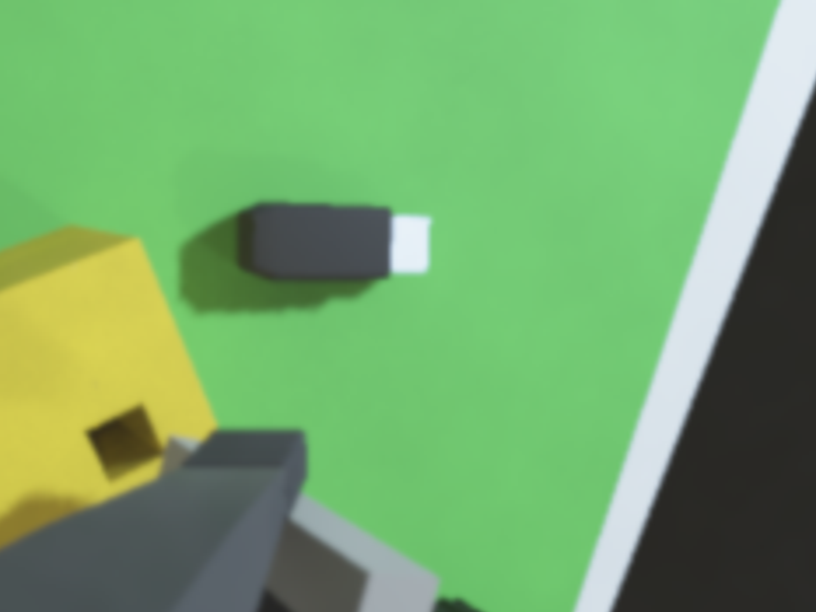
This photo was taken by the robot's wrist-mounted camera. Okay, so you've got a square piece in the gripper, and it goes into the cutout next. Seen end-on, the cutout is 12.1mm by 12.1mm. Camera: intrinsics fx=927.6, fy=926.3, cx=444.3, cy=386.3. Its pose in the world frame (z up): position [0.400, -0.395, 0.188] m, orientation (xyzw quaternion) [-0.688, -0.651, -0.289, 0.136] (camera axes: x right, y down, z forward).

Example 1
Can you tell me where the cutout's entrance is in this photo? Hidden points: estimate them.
x=125, y=444
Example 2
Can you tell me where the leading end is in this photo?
x=188, y=467
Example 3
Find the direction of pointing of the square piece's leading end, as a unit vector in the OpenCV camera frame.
[-0.57, -0.19, 0.80]
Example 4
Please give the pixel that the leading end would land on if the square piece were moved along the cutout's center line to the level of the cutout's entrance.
x=158, y=445
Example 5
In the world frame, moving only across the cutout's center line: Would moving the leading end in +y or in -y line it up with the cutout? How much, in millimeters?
-y, 6 mm
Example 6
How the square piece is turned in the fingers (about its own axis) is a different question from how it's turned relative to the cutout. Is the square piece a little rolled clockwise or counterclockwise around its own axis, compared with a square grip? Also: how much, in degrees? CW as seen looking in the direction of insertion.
clockwise, 19°
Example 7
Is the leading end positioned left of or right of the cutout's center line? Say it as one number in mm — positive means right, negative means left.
6
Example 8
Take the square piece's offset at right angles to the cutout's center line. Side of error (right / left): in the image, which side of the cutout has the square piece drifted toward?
Right
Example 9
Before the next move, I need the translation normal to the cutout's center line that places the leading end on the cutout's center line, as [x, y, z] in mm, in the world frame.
[-1.2, -6.5, 0.0]
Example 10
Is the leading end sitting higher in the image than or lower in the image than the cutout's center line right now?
lower
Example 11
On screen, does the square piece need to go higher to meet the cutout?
Yes
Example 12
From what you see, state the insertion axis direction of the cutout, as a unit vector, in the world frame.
[0.00, 0.00, -1.00]
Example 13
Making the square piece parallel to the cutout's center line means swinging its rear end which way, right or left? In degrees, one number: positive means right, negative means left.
0
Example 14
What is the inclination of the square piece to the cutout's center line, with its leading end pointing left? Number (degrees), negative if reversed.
0
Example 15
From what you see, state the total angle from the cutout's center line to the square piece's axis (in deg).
0°
